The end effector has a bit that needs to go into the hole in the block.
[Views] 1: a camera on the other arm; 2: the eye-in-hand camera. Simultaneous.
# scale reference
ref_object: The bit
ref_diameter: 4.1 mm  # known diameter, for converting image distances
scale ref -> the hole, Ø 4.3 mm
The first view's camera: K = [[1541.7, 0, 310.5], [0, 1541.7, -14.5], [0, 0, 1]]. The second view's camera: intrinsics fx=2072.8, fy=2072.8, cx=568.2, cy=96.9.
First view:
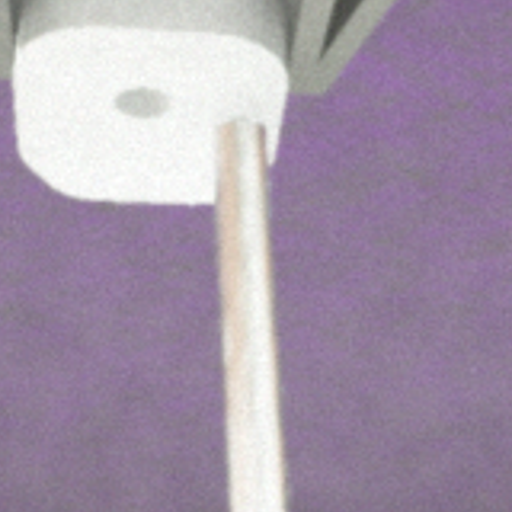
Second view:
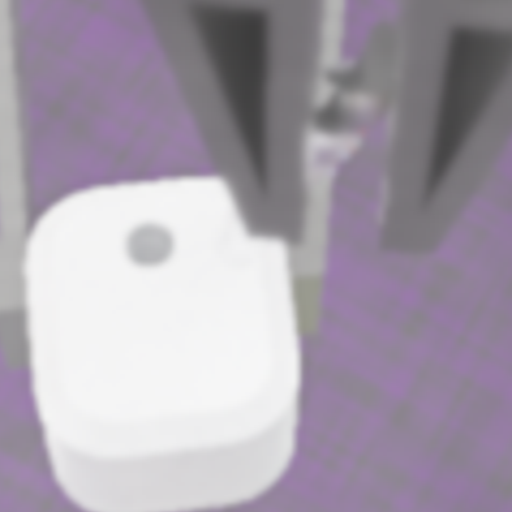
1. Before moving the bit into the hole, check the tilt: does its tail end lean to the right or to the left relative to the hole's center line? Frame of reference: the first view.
Right
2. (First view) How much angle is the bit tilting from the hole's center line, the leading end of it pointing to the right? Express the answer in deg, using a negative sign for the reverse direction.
-5
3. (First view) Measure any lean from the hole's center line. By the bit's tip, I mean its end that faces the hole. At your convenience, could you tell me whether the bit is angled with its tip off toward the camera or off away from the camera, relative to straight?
Toward
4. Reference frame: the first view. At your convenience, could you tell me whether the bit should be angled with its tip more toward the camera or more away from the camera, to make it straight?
Away
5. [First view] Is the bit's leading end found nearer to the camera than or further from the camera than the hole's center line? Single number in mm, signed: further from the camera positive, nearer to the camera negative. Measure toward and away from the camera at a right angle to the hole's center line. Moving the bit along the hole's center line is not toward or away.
1.2
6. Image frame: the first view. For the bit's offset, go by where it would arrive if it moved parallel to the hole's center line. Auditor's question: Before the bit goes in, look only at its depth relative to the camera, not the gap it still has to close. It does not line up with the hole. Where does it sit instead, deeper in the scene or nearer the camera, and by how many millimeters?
Deeper in the scene, 1.2 mm
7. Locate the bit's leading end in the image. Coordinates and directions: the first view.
[237, 123]
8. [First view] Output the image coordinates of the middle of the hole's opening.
[143, 103]
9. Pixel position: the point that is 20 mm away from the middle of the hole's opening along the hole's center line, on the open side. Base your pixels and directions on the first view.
[127, 368]
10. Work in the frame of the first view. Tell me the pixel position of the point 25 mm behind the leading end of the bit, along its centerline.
[258, 485]
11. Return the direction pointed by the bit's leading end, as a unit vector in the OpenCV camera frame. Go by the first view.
[-0.07, -0.94, 0.34]
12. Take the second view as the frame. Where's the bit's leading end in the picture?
[239, 242]
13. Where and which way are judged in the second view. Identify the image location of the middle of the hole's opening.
[149, 244]
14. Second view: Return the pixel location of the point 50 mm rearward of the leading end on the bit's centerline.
[345, 103]
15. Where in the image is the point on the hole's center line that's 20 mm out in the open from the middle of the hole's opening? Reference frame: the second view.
[137, 122]
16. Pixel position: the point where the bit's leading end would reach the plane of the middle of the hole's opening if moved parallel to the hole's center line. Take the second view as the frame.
[239, 246]
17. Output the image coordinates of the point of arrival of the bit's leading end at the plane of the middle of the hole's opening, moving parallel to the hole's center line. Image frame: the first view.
[237, 115]
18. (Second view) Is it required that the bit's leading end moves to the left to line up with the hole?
Yes
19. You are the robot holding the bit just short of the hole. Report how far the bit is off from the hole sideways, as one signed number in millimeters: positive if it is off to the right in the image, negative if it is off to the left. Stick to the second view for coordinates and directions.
+6.9 mm
